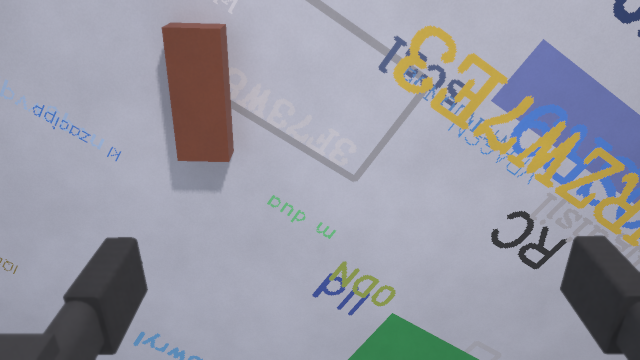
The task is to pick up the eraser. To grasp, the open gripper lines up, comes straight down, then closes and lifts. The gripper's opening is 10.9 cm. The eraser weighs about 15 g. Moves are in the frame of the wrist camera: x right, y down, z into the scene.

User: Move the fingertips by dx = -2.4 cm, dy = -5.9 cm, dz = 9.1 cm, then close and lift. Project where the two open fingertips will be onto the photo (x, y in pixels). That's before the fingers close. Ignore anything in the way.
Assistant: (164, 98) and (406, 96)

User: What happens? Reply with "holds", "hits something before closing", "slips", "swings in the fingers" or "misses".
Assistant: holds

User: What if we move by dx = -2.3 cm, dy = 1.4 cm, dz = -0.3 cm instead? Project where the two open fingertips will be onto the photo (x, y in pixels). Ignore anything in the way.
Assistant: (48, 320) and (480, 320)

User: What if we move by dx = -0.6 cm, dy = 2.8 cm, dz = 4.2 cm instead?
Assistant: (170, 323) and (484, 322)

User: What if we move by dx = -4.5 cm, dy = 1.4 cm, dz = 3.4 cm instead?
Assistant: (46, 287) and (375, 286)

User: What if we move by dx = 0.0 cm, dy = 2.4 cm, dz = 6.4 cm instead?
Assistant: (203, 295) and (481, 294)

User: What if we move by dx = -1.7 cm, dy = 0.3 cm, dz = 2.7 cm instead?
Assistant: (121, 258) and (466, 257)

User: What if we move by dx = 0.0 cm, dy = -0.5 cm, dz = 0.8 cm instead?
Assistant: (153, 239) and (549, 238)

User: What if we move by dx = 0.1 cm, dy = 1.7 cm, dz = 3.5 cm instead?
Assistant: (185, 296) and (513, 296)

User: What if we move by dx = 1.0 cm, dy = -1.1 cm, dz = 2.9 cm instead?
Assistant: (207, 215) and (549, 214)
